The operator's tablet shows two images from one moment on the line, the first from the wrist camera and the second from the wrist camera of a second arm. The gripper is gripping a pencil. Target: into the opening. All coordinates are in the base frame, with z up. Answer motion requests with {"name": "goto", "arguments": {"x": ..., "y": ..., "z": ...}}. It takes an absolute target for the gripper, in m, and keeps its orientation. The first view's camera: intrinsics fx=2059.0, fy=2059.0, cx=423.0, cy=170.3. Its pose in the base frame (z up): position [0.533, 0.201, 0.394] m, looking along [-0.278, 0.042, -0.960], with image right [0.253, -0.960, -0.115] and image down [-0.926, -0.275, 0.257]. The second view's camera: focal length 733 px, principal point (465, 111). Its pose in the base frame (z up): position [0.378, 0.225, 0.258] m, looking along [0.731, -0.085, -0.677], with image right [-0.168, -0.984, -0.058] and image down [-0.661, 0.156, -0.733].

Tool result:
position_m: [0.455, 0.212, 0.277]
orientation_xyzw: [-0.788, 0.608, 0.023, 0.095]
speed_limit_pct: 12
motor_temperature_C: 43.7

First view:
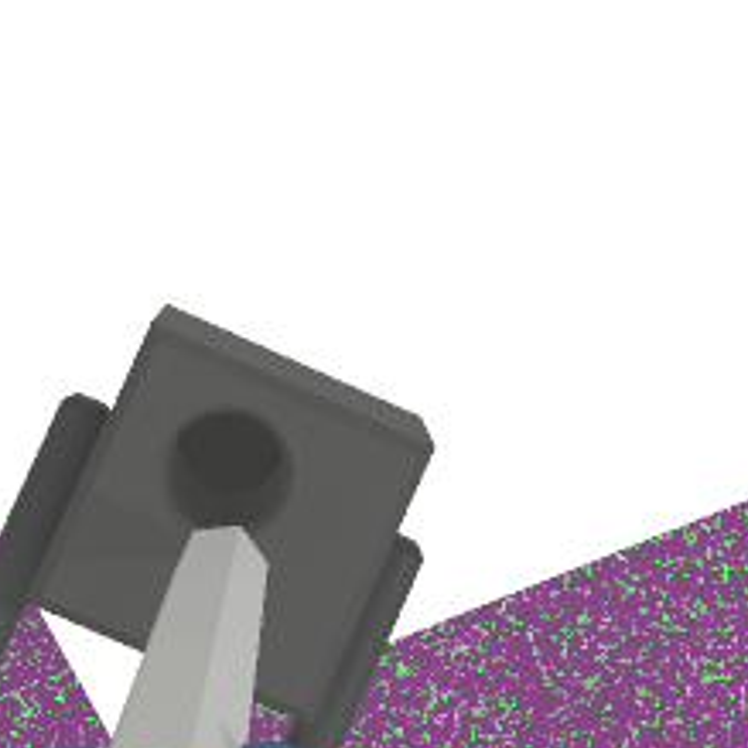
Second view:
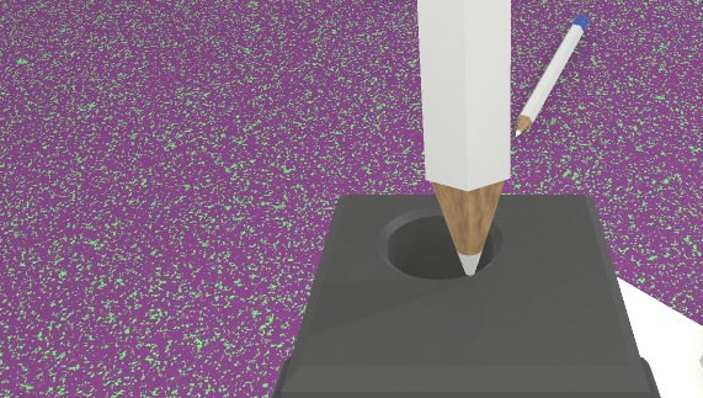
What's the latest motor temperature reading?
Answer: 43.7 C
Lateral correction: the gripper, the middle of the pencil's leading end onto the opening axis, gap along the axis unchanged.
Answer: {"name": "goto", "arguments": {"x": 0.463, "y": 0.214, "z": 0.275}}
